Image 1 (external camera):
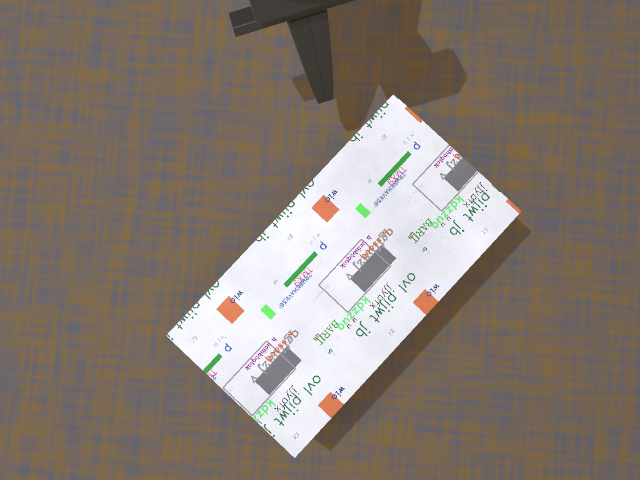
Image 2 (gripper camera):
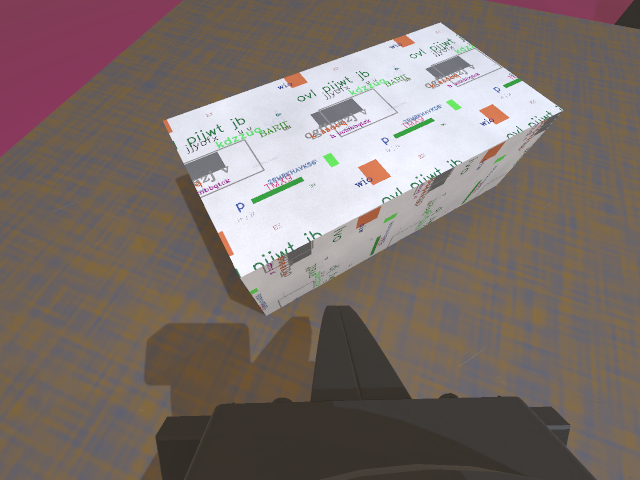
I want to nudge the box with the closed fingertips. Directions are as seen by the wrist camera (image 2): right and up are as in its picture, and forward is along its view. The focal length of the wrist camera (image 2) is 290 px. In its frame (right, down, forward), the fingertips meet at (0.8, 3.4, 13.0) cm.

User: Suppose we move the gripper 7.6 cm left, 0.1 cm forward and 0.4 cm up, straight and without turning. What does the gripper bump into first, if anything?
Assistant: Nothing

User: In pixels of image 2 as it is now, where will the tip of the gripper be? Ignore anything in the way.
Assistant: (170, 307)

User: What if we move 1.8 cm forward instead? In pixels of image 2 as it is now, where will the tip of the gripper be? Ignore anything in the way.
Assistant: (335, 306)

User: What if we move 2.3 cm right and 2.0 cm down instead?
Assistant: (389, 358)

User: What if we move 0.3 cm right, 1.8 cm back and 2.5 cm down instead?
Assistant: (347, 392)

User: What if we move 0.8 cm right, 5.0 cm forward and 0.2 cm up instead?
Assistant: (346, 290)

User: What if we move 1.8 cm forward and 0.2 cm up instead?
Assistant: (335, 301)

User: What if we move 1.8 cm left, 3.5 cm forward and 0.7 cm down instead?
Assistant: (301, 311)

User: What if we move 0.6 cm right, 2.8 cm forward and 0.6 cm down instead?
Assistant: (346, 313)
